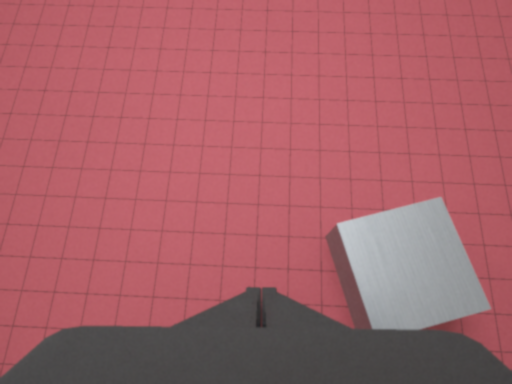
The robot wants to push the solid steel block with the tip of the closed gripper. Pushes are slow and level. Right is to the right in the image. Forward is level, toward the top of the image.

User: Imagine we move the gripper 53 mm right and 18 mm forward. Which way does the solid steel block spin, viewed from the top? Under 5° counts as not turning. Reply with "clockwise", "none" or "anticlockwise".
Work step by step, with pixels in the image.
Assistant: The push goes from (261, 305) to (389, 258).
In the image, it goes mostly right.
The center of mass is at (397, 268).
The push's line passes above the center of mass.
Pushing right, above the center of mass, turns it clockwise.
Answer: clockwise
